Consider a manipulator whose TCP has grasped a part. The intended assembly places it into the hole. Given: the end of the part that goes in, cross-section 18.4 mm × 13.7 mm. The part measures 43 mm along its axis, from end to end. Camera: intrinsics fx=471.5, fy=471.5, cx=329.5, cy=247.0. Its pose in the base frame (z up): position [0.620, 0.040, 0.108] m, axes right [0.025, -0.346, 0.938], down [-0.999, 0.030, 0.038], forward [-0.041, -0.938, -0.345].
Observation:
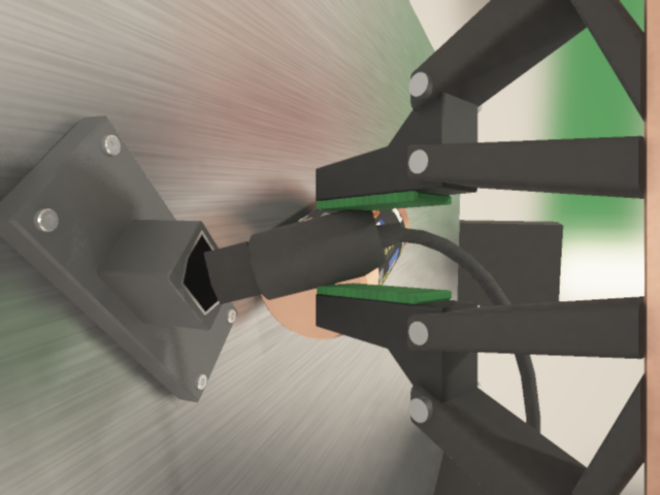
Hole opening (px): (205, 276)
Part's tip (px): (222, 277)
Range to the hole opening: 13.3 cm
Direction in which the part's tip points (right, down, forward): [-0.96, 0.25, 0.10]
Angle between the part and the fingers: 43 deg
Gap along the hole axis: 5 mm
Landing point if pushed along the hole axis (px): (205, 276)
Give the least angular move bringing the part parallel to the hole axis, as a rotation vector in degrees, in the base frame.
[-15, -16, 0]
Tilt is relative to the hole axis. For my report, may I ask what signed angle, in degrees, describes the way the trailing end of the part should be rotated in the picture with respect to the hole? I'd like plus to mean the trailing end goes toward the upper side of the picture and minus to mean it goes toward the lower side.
-18°
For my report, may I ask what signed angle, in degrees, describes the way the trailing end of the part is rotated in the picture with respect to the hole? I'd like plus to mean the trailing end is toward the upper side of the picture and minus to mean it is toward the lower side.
+18°
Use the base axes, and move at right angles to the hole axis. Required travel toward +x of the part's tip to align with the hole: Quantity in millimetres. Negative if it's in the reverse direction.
0
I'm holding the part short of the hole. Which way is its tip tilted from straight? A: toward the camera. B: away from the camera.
A
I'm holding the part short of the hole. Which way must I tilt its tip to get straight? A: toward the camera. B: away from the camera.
B
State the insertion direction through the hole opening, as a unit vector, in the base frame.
[0.00, 0.00, -1.00]
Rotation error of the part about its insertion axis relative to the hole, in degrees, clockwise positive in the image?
-41
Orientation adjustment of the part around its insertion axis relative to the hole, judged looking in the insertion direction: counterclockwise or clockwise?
clockwise
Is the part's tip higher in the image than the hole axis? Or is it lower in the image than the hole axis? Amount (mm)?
0 mm
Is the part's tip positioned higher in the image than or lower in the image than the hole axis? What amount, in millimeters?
0 mm
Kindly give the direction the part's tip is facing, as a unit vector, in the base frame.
[-0.28, 0.25, -0.93]
